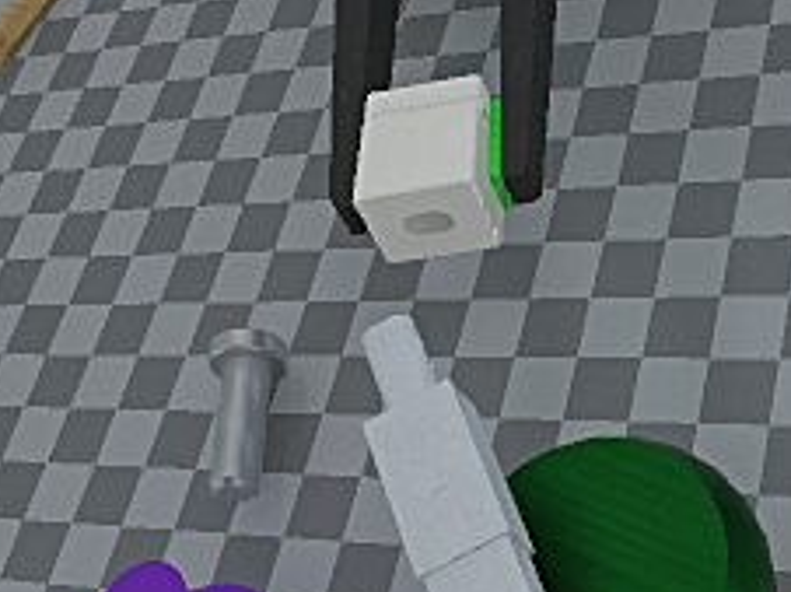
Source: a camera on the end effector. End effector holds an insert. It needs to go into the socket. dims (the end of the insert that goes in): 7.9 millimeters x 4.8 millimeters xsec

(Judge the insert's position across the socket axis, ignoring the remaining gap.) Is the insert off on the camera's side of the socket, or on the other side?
the camera's side
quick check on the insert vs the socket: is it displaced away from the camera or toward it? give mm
toward the camera, 2 mm
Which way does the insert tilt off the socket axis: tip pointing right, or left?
left
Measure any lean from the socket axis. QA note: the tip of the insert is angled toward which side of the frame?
Left
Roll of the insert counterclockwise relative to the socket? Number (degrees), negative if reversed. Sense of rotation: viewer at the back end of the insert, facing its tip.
5
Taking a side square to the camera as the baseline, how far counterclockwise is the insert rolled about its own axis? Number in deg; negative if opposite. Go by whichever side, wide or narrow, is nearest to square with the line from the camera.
14
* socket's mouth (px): (428, 223)
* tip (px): (387, 329)
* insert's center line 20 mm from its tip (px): (429, 441)
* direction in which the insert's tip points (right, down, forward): [-0.38, -0.78, 0.51]
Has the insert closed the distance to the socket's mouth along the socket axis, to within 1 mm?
no
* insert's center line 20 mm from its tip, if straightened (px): (373, 448)
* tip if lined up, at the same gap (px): (417, 339)
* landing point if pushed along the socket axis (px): (400, 213)
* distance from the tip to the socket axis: 0.5 cm
